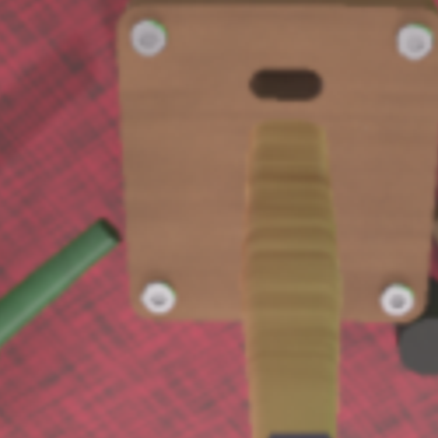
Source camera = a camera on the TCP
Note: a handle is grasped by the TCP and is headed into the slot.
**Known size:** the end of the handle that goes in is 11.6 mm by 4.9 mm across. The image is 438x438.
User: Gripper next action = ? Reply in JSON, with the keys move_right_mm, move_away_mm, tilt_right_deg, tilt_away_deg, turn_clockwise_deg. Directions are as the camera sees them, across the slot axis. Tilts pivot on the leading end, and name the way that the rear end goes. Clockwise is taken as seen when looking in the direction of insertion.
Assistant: {"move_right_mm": 0.0, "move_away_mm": 0.0, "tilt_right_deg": 0, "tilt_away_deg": 0, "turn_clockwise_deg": 0}
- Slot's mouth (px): (286, 84)
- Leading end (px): (287, 128)
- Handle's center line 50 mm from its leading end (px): (290, 270)
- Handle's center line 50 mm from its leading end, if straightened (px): (290, 270)
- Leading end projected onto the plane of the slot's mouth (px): (286, 84)
